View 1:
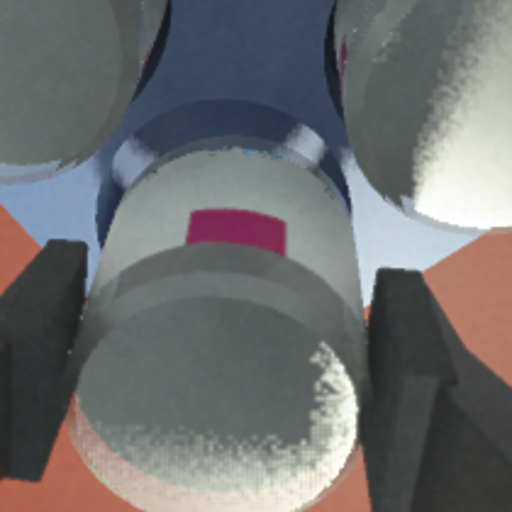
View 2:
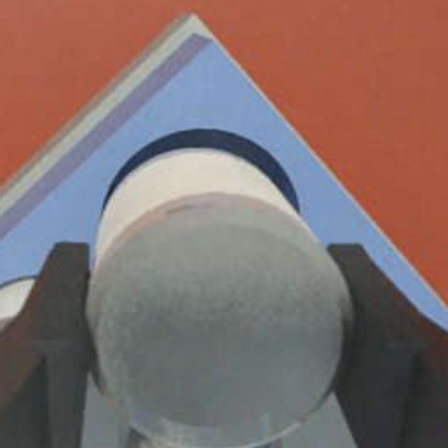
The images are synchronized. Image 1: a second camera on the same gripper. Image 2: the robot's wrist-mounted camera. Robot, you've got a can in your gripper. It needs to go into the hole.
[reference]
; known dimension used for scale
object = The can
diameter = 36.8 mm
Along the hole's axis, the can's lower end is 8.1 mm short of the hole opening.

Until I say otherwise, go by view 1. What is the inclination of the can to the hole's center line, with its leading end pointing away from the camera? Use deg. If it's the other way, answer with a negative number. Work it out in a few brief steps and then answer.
Leading end at [230, 246]
30 mm back along its center line: [219, 346]
If it were straight, that would be at [219, 345]
The difference has a component of 0.5 px farther from the camera
At about 6.58 px/mm, that's 0.5 / 6.58 = 0.1 mm
Its back end leans asin(0.1 / 30) = 0° that way
Answer: 0

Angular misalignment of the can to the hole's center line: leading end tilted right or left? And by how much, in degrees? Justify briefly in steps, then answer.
Leading end at [230, 246]
30 mm back along its center line: [219, 346]
If it were straight, that would be at [219, 345]
The difference has a component of 0.4 px right
At about 7.74 px/mm, that's 0.4 / 7.74 = 0.1 mm
Its back end leans asin(0.1 / 30) = 0° that way
Answer: 0°
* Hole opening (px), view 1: [220, 223]
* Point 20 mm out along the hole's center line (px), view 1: [213, 280]
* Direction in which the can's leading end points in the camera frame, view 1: [0.19, -0.55, 0.82]
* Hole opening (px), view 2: [200, 229]
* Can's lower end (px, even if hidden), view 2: [193, 241]
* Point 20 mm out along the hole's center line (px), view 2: [209, 260]
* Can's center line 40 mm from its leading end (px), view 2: [214, 321]
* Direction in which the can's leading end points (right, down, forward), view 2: [0.01, -0.32, 0.95]
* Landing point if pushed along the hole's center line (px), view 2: [190, 229]
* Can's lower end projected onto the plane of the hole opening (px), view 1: [232, 224]
